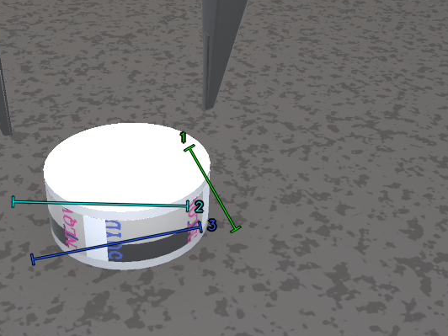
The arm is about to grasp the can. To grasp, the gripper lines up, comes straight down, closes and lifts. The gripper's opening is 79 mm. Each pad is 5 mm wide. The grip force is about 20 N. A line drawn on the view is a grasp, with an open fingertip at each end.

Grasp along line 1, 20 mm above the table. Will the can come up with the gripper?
No.
